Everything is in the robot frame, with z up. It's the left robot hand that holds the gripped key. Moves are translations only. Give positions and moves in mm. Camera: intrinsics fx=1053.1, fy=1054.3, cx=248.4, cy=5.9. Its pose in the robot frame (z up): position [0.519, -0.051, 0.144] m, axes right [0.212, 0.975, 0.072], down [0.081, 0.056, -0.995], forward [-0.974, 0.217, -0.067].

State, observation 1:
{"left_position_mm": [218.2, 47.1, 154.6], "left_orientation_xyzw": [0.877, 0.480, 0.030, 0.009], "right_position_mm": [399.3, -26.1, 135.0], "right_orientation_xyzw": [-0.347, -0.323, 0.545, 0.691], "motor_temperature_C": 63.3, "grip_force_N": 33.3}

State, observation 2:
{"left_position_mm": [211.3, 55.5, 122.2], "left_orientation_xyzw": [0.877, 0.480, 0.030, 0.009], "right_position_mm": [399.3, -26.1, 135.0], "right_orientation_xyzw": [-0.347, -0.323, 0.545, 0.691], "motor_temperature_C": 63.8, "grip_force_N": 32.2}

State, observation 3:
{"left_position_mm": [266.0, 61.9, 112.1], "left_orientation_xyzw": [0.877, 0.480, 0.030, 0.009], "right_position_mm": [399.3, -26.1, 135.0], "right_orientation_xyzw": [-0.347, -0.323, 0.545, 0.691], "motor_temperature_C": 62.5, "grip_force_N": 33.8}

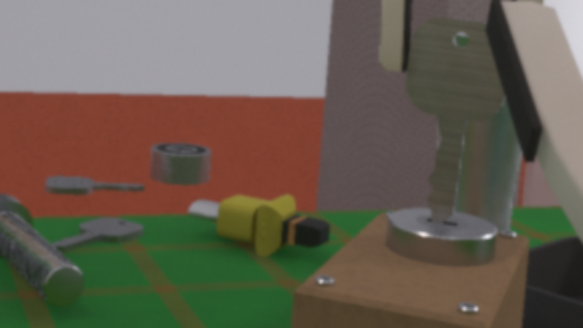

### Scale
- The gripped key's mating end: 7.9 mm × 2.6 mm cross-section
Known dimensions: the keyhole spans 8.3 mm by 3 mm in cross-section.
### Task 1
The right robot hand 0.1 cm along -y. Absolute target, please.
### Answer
[399.3, -27.1, 135.0]

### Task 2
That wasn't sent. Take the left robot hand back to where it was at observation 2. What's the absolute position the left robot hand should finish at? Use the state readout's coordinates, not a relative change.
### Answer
[211.3, 55.5, 122.2]
